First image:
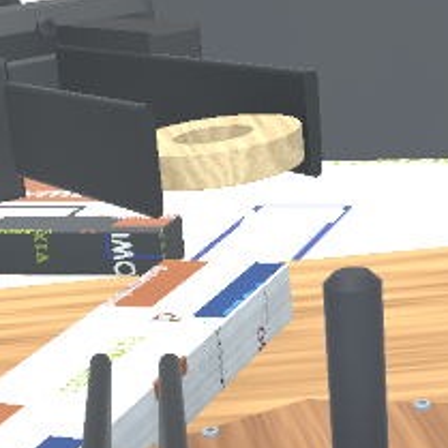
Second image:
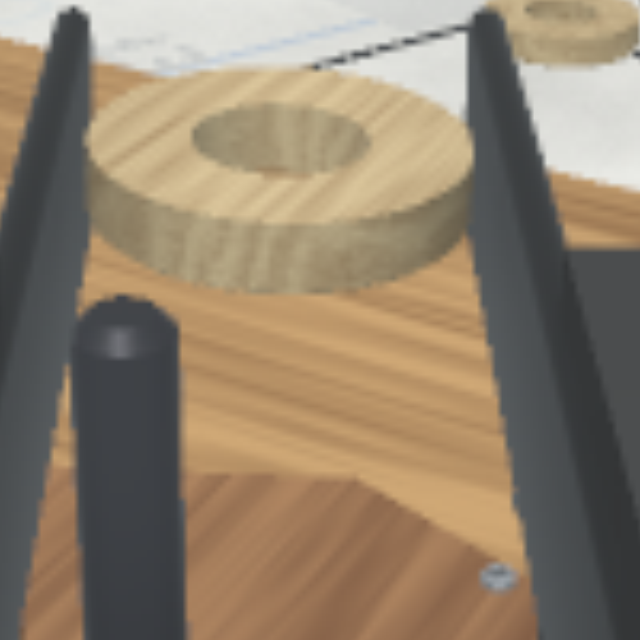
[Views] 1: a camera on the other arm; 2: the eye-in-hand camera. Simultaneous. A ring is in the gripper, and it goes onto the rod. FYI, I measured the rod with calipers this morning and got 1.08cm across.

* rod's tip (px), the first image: [351, 272]
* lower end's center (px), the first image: [217, 168]
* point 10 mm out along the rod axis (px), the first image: [349, 218]
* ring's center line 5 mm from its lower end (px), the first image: [213, 141]
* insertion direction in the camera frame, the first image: [0.11, 0.92, 0.38]
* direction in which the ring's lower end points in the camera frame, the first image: [0.15, 0.91, 0.38]
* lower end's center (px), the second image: [278, 207]
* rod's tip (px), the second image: [122, 311]
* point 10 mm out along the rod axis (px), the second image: [119, 216]
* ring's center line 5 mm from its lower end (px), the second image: [280, 152]
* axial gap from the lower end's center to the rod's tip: 19.8 mm
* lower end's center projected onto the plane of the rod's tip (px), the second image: [278, 411]
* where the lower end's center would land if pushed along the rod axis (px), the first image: [226, 271]
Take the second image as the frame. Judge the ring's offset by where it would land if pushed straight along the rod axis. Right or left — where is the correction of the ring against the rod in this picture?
Left
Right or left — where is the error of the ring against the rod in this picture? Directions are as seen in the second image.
Right
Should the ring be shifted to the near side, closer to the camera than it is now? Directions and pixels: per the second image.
No
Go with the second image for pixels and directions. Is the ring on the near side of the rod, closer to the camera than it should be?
Yes
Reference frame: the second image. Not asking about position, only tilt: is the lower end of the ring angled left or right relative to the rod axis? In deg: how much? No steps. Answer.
left, 2 degrees
